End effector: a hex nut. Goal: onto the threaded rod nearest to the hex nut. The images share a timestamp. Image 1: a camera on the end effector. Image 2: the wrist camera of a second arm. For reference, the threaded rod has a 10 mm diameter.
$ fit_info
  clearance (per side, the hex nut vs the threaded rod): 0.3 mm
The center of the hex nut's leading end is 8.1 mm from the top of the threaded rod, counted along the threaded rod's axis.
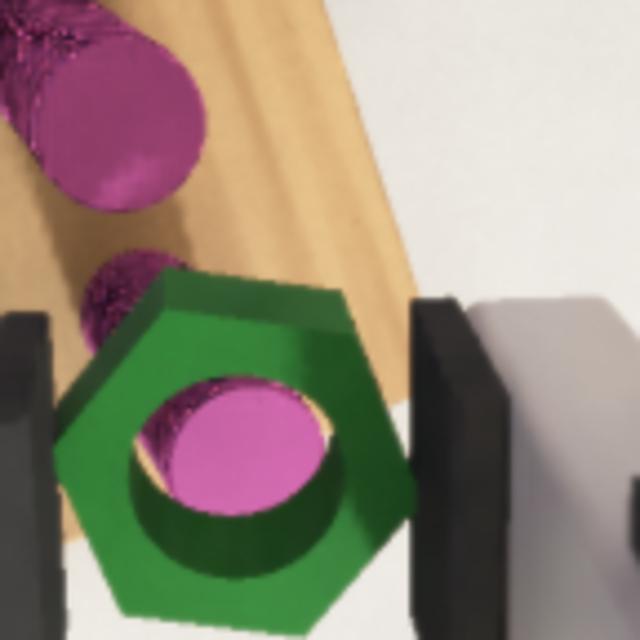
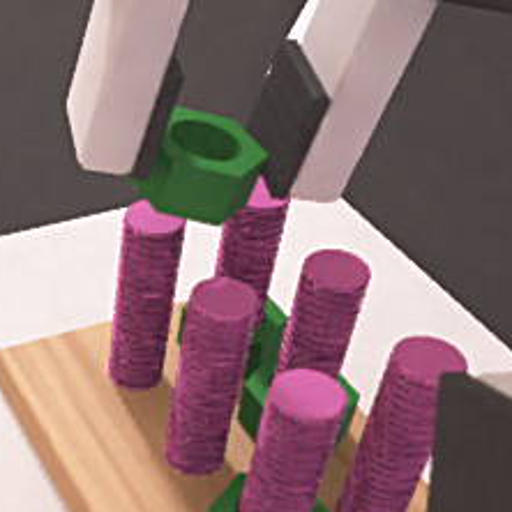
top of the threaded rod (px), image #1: (247, 462)
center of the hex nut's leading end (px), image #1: (231, 421)
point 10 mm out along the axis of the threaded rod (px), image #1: (291, 526)
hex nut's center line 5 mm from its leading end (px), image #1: (234, 454)
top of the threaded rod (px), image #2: (155, 216)
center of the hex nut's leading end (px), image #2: (185, 191)
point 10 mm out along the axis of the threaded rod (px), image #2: (162, 159)
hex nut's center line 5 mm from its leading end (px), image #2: (197, 161)
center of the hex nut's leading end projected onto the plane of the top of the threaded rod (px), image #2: (179, 236)
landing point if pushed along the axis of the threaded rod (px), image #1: (199, 376)
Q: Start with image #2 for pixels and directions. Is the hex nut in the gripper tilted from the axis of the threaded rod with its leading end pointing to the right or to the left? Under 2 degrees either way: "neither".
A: left
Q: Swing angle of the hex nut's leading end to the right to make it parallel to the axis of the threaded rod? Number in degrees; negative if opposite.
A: 11.1
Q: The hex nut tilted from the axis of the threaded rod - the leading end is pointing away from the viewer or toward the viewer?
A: toward
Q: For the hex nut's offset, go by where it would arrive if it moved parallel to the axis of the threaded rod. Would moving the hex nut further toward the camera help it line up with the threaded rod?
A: No
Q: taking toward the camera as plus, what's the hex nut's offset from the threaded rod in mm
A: +5 mm
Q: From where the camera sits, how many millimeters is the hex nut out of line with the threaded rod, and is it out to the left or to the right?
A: 4 mm, to the right
